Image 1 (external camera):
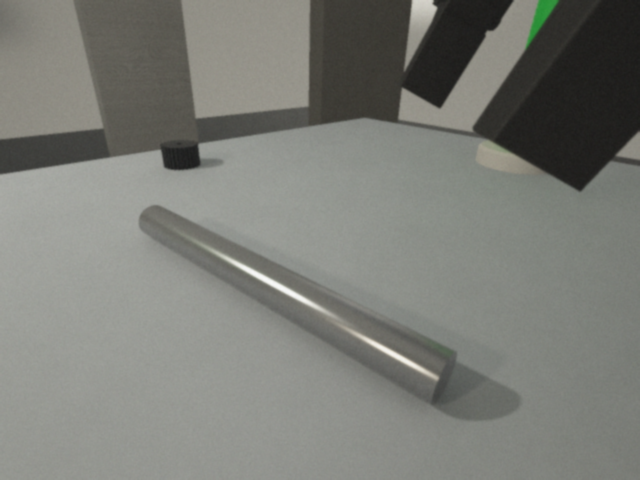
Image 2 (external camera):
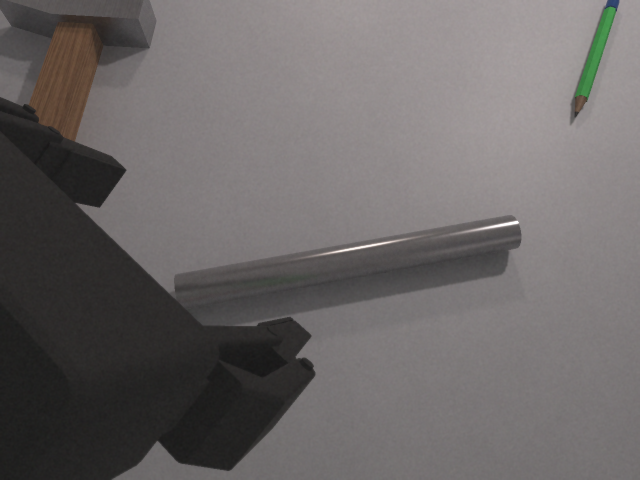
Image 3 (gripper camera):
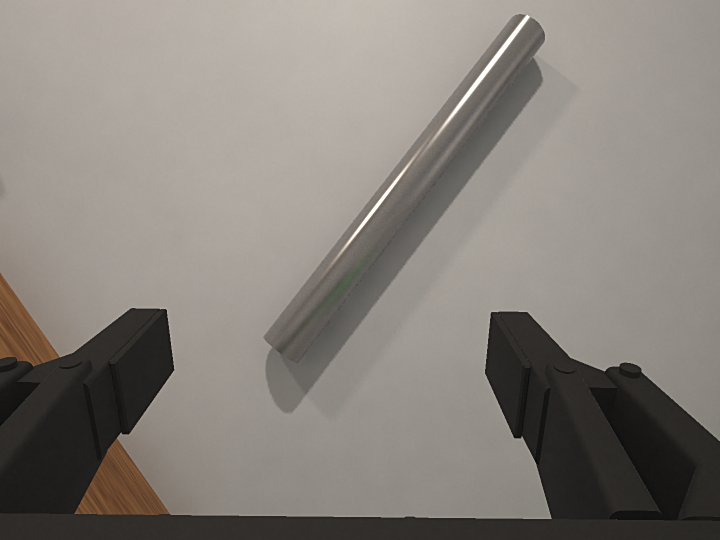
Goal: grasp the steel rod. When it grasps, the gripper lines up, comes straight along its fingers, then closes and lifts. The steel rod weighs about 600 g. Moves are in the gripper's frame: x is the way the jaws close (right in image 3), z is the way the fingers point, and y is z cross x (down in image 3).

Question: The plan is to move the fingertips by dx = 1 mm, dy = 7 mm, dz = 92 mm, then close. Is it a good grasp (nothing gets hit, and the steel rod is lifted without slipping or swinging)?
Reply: No.

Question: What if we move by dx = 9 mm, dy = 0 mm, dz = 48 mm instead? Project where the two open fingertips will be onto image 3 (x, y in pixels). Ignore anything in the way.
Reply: (237, 286) and (482, 288)

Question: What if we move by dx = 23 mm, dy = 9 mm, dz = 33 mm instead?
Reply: (265, 321) and (525, 324)
